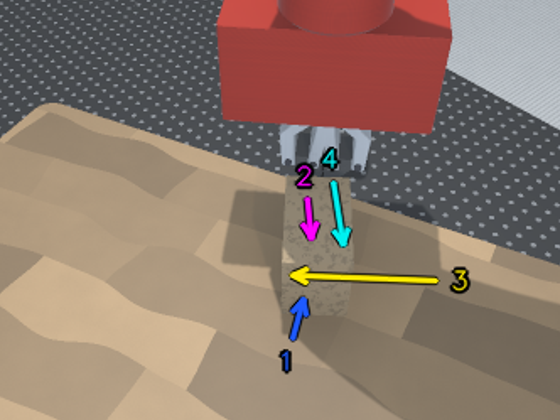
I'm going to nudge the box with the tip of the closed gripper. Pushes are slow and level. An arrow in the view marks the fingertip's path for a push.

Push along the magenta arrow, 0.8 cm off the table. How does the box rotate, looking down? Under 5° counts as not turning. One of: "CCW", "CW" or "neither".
neither
